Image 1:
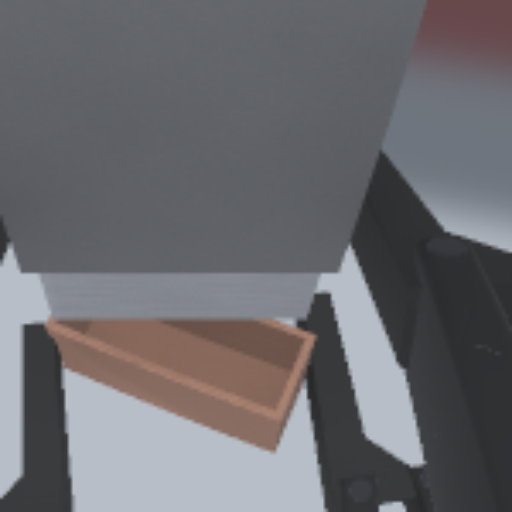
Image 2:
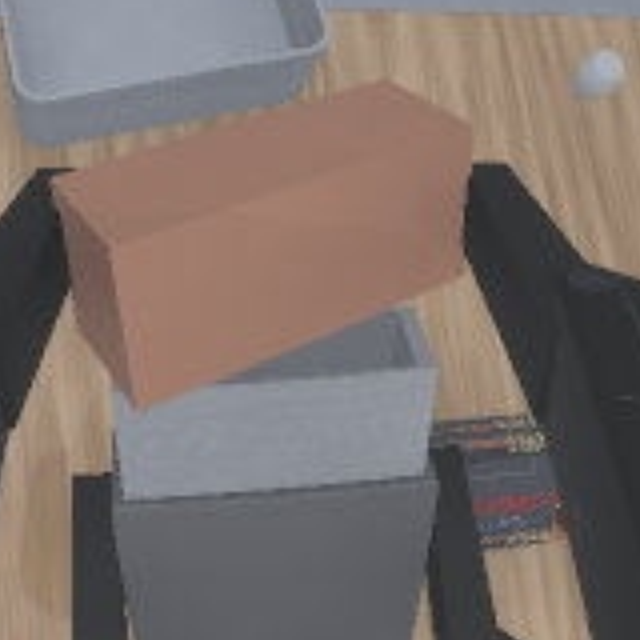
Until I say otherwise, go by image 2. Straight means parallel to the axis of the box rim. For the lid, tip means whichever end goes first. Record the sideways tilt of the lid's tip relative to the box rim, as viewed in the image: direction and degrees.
Right, 3°
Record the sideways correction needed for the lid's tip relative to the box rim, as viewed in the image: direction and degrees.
Left, 3°
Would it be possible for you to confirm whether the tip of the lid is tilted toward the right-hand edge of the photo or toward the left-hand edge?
It is tilted toward the right-hand edge.
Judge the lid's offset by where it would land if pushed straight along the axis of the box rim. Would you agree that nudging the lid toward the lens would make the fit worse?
Yes
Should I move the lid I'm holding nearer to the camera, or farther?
I should move it farther.
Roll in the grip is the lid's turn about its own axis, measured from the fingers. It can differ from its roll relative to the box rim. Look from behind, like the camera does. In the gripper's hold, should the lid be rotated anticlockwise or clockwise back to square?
It should be rotated clockwise by 31 degrees.
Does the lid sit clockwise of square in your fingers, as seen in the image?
No
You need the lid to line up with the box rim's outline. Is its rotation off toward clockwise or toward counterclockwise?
It's off toward counterclockwise.
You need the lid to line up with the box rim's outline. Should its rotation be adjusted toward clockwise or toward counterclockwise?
It should be adjusted toward clockwise.
